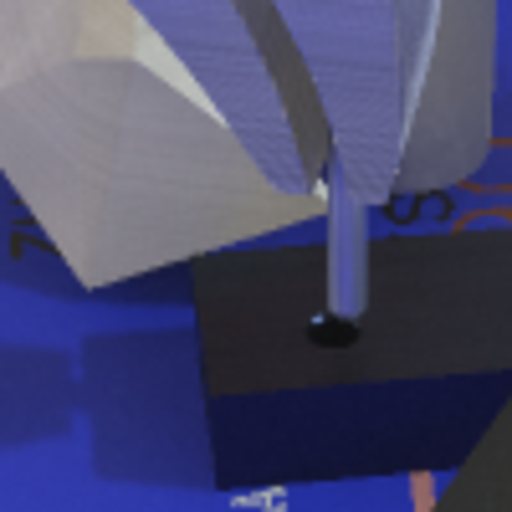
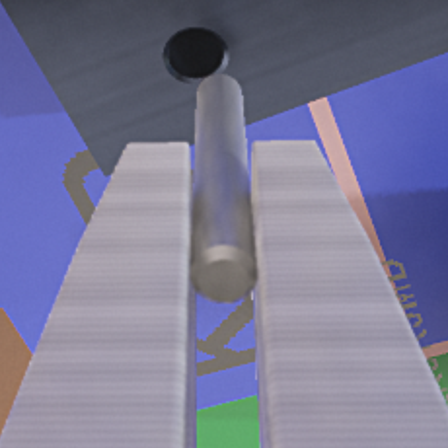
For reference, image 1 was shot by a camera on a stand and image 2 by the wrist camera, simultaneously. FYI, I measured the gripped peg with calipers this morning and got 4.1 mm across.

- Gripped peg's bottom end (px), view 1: [347, 310]
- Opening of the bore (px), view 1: [333, 330]
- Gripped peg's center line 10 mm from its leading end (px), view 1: [347, 228]
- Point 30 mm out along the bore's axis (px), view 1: [325, 101]
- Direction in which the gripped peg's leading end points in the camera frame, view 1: [-0.02, 0.83, 0.56]
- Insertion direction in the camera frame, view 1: [-0.01, 0.73, 0.68]
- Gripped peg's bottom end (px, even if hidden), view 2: [219, 92]
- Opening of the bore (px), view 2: [195, 56]
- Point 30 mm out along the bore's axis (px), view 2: [199, 285]
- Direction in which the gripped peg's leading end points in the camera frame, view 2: [0.03, -0.31, 0.95]
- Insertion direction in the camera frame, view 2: [0.01, -0.45, 0.89]
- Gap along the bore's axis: 4.3 mm
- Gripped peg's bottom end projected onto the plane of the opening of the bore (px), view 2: [217, 69]
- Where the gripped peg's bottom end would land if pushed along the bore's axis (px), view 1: [348, 342]
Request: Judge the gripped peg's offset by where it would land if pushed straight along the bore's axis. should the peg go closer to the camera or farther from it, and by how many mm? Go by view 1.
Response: farther from the camera, 2.0 mm
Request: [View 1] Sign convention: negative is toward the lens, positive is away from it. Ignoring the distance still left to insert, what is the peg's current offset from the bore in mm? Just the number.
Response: -2.0
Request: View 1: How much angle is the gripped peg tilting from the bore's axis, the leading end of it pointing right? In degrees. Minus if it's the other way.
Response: -1
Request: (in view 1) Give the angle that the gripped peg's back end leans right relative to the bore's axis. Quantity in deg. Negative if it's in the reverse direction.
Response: +1
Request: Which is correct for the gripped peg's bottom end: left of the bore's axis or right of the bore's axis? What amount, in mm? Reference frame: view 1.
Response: 1.6 mm right
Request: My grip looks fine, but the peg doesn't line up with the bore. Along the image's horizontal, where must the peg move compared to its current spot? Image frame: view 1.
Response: To the left of it.
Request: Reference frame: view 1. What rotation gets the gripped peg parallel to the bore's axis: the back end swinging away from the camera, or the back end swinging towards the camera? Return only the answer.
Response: Towards
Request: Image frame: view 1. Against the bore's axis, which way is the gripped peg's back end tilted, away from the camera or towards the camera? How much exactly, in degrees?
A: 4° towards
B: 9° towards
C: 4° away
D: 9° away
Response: D
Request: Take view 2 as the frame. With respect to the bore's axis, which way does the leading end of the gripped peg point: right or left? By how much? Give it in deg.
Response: 1° right
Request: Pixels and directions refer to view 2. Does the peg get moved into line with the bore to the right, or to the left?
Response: left
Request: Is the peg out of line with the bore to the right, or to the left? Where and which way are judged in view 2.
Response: right
